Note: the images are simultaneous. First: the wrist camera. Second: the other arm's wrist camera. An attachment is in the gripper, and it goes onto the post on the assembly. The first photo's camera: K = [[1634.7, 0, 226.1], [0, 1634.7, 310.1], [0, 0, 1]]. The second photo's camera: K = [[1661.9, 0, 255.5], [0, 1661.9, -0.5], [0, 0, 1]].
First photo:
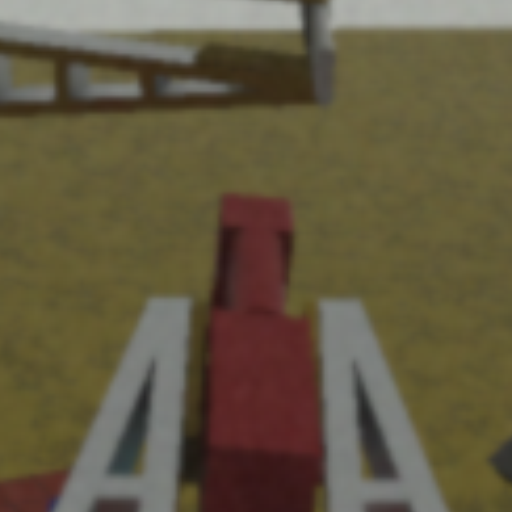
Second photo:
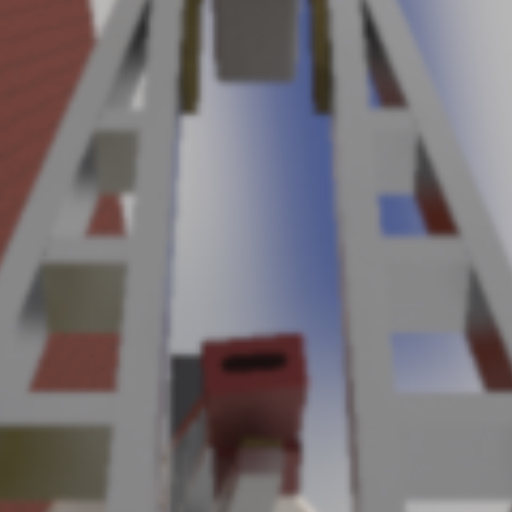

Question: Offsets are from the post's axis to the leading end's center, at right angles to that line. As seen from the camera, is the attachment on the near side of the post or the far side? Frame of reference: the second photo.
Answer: near

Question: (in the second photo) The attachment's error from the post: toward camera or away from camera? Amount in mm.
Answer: Toward camera, 11.4 mm.

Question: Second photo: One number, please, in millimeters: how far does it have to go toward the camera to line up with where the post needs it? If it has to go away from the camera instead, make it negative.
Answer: -11.4 mm
